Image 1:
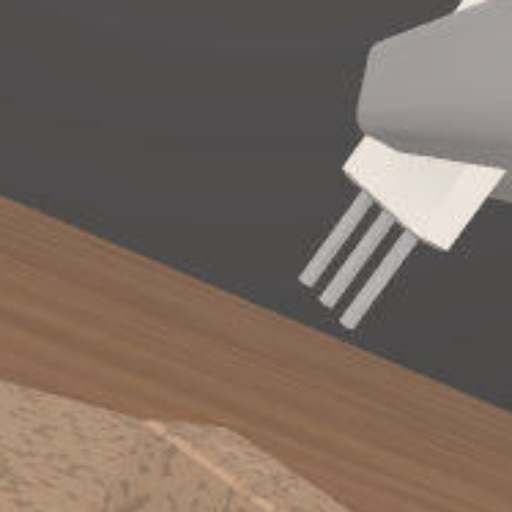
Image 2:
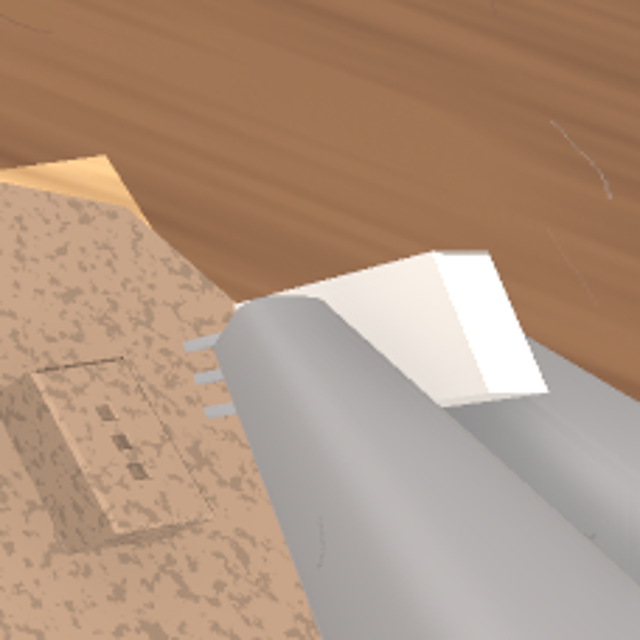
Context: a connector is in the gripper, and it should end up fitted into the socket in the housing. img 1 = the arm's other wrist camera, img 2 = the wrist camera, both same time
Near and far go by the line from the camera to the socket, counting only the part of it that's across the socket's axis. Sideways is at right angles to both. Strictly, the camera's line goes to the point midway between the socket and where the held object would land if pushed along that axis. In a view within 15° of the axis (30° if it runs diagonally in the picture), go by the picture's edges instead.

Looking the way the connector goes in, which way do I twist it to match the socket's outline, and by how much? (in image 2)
Counterclockwise, 7.9°

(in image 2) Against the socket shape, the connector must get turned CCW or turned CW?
CCW

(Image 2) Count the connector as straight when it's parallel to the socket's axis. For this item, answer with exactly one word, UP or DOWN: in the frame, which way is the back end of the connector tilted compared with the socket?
DOWN

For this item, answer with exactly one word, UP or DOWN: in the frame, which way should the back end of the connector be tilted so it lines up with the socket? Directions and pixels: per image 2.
UP
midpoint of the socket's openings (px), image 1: [259, 470]
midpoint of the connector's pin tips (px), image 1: [325, 303]
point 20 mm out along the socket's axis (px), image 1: [391, 203]
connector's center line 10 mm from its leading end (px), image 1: [412, 184]
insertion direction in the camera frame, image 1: [-0.45, 0.89, 0.02]
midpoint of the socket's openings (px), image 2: [122, 440]
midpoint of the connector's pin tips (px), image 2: [199, 379]
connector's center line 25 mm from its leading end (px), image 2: [491, 319]
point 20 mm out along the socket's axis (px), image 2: [275, 358]
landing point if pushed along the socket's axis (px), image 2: [114, 426]
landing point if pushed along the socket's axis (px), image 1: [246, 461]

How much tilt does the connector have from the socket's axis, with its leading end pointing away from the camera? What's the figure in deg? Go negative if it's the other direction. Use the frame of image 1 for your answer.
6.2

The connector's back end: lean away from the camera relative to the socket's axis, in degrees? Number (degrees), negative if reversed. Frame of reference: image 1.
-6.2

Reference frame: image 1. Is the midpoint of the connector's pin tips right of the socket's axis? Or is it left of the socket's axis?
left

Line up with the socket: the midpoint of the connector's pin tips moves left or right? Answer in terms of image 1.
right
